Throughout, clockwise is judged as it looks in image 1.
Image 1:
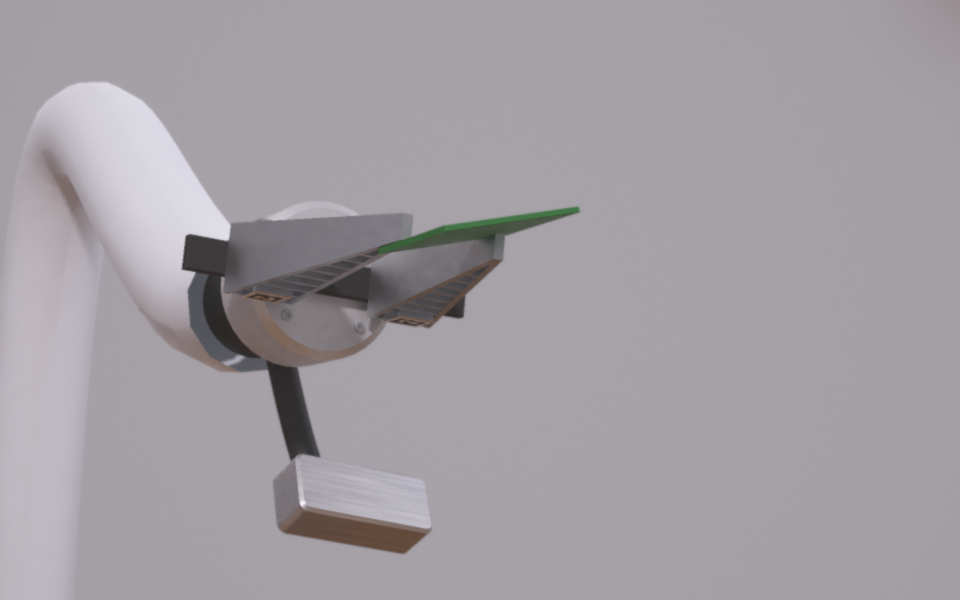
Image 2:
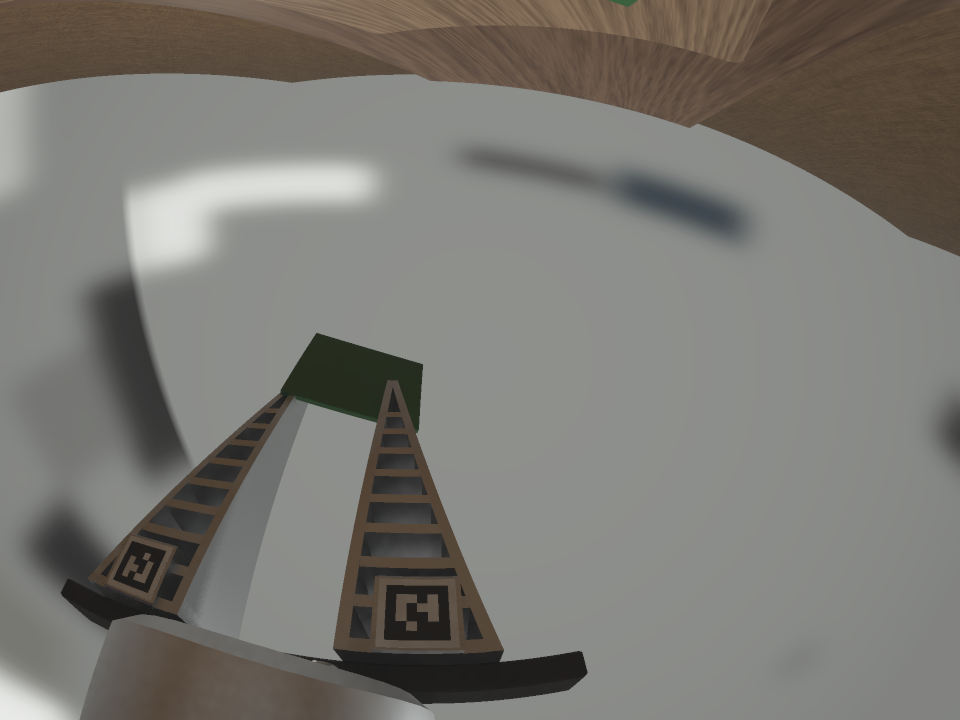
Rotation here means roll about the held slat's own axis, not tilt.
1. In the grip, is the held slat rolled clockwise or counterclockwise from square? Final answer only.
Counterclockwise
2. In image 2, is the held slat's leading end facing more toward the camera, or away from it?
Away
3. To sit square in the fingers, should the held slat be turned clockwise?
Yes
